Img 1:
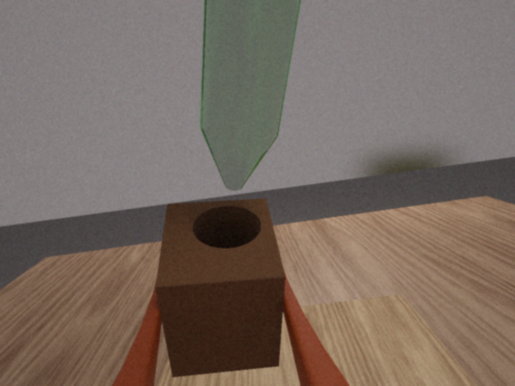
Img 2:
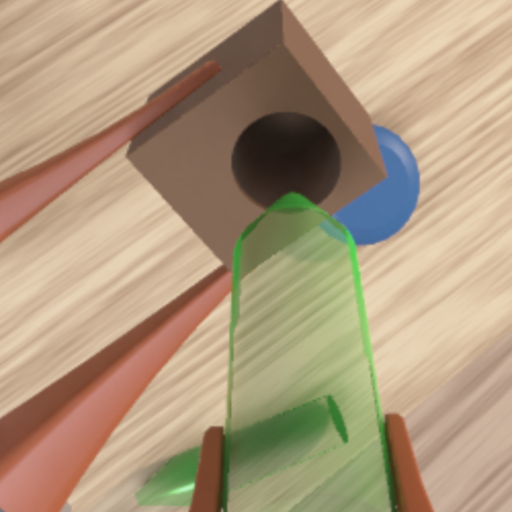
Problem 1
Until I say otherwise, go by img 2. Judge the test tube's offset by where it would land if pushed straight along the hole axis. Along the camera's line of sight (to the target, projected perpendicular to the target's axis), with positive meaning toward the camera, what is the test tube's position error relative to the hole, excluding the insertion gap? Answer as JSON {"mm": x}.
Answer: {"mm": -3.1}
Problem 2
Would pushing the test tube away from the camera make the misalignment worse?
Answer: Yes
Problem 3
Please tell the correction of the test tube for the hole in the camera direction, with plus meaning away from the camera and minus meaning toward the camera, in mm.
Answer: -3.1 mm
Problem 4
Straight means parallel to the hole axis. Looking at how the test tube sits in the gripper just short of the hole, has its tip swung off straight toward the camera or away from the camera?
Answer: Its tip has swung 7° toward the camera.
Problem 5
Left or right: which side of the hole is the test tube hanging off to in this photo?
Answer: right
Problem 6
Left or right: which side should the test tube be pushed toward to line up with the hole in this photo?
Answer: left
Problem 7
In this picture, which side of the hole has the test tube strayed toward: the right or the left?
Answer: It has strayed toward the right.
